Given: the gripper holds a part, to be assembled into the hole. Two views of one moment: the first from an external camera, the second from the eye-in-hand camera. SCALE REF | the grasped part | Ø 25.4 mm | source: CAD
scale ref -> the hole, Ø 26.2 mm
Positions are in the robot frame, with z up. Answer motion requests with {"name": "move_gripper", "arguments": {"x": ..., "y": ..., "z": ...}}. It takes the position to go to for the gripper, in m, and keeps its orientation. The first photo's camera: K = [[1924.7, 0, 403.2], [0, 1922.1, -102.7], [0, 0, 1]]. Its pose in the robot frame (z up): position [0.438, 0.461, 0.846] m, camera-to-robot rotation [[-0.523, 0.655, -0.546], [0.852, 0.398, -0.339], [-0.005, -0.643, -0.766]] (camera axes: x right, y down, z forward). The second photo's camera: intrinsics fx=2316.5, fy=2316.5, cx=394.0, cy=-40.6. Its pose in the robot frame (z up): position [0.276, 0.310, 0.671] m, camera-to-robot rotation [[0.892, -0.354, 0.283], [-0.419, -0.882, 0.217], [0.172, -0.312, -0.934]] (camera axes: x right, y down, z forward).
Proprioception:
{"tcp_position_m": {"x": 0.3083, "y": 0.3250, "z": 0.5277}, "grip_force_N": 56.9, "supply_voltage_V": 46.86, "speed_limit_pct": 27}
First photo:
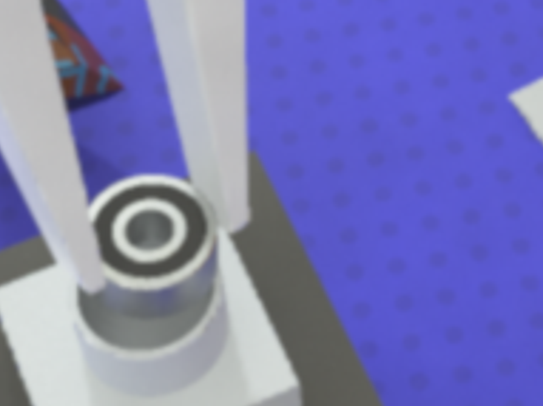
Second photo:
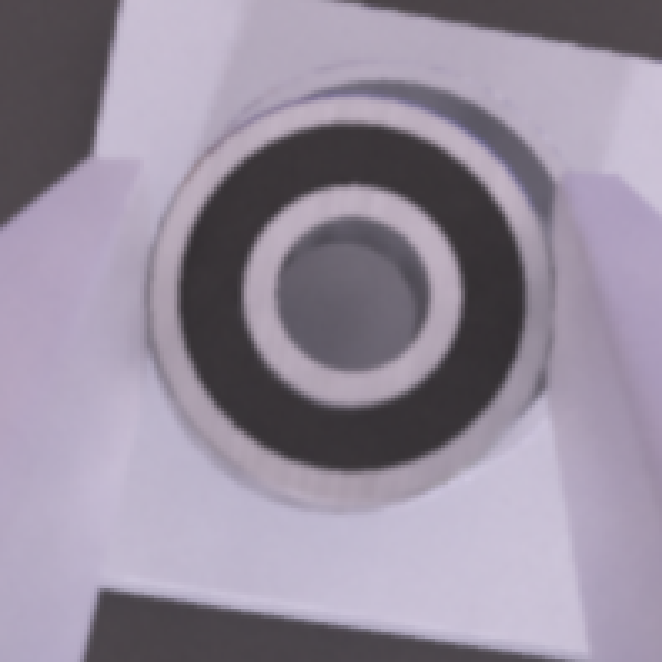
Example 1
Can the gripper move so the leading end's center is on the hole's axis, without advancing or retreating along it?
{"name": "move_gripper", "arguments": {"x": 0.3130, "y": 0.3267, "z": 0.5277}}
